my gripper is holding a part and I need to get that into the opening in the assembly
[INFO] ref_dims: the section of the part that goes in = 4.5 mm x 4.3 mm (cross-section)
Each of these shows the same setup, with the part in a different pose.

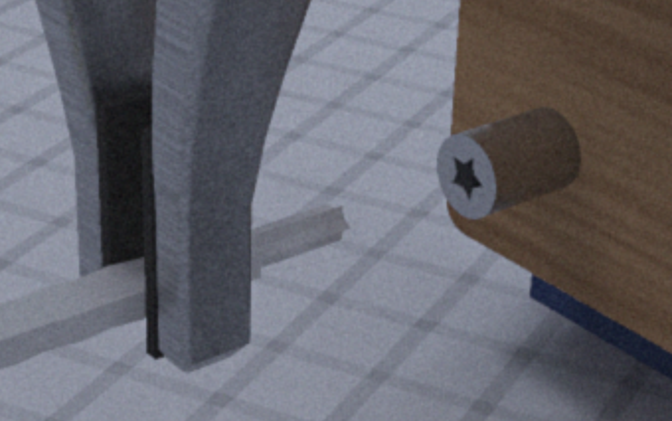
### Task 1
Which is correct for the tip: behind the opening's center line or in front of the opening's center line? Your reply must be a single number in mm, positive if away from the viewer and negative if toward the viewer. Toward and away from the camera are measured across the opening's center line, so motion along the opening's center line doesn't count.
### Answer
0.0
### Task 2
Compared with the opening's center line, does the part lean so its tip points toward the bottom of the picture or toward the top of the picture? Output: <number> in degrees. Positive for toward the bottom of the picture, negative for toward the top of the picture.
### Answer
0
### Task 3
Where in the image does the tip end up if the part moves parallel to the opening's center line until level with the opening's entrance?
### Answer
(465,176)

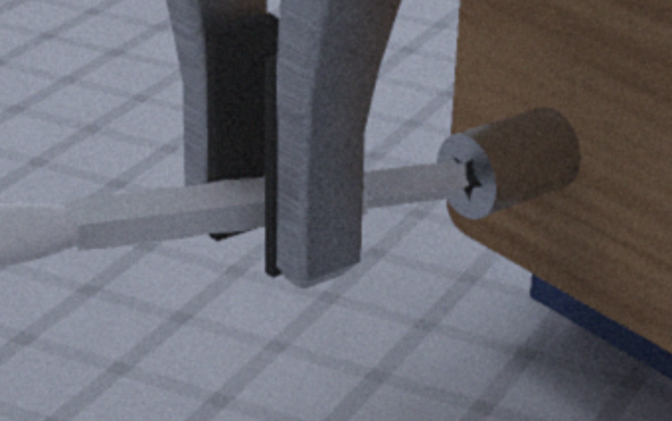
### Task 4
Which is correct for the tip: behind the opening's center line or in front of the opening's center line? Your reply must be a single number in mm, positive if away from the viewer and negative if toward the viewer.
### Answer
-1.4
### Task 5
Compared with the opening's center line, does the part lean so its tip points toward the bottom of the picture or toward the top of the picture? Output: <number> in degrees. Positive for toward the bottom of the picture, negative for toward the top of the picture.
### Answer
11
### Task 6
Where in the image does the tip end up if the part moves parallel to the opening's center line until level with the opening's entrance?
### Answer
(472,173)

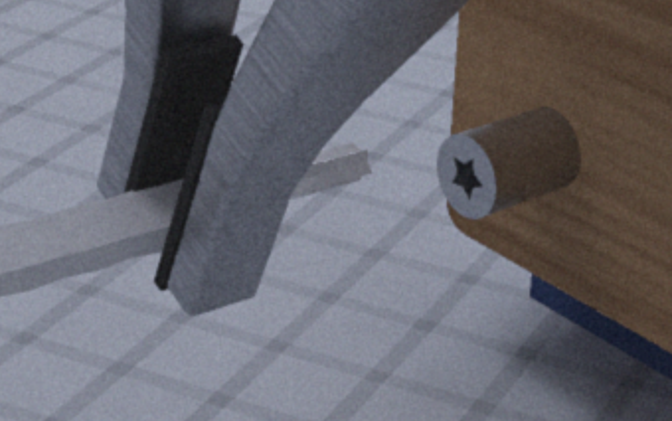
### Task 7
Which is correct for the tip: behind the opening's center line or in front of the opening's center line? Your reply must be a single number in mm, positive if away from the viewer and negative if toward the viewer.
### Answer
-2.7
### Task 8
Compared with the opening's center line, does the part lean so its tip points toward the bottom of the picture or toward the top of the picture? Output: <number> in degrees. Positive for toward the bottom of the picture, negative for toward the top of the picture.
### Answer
2
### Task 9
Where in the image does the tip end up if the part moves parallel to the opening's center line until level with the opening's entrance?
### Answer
(464,128)

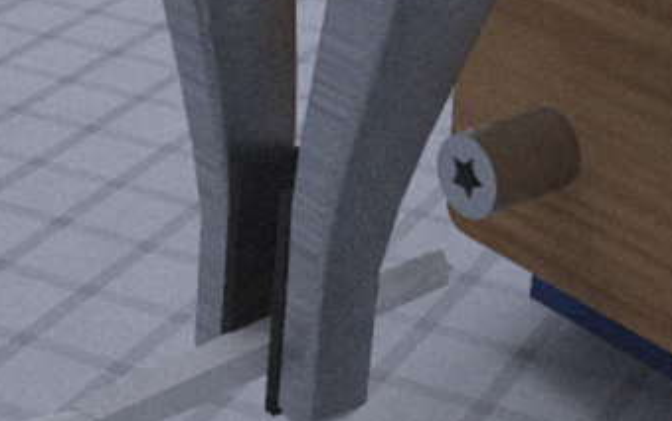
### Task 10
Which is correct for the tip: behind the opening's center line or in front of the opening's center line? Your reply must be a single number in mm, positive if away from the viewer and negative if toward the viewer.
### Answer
-4.1
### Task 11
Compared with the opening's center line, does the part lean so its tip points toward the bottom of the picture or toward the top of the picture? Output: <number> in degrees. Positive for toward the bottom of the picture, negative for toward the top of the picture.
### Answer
-3
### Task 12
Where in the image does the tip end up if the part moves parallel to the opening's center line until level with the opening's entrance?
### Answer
(510,238)

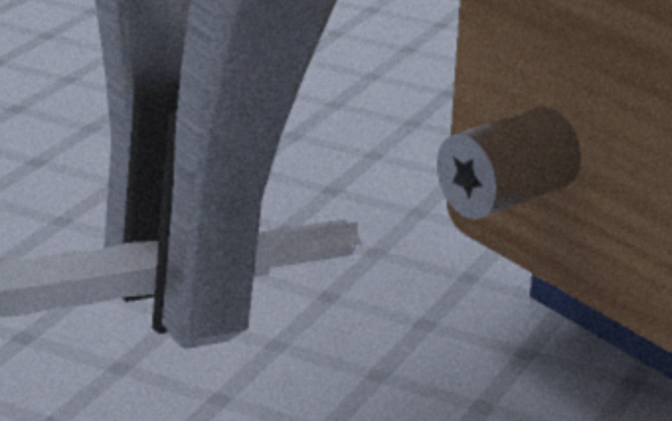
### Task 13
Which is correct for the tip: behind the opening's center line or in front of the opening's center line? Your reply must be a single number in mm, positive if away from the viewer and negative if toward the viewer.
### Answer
9.9
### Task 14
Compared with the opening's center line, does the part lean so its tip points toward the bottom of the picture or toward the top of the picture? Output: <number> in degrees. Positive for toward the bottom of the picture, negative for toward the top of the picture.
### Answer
9
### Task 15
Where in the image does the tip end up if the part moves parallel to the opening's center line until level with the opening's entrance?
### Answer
(425,210)

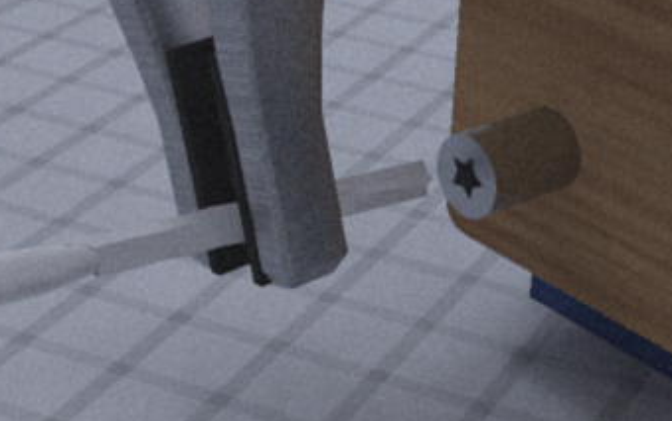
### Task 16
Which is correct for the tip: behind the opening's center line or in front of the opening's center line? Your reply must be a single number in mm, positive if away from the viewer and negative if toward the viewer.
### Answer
2.6
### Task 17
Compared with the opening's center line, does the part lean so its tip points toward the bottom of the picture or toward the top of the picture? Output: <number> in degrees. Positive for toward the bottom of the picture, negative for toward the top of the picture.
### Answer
4
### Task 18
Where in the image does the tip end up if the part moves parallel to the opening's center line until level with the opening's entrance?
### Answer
(449,168)

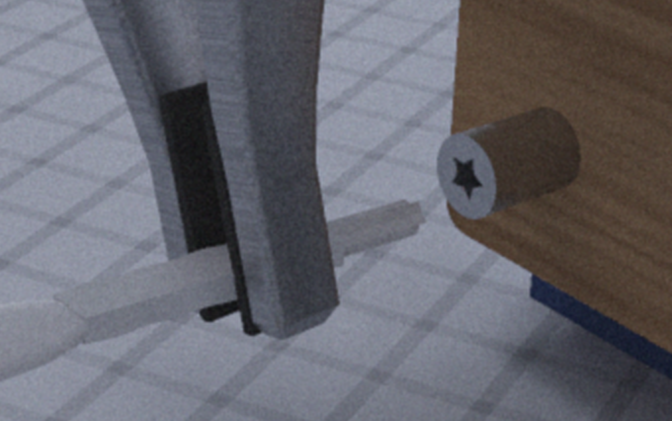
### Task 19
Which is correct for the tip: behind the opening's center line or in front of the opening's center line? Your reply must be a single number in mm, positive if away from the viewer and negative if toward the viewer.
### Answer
1.5
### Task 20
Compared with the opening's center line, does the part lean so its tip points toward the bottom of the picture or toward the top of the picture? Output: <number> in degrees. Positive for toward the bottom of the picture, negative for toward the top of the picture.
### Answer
2
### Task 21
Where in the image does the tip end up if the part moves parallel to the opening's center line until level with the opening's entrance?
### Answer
(464,197)
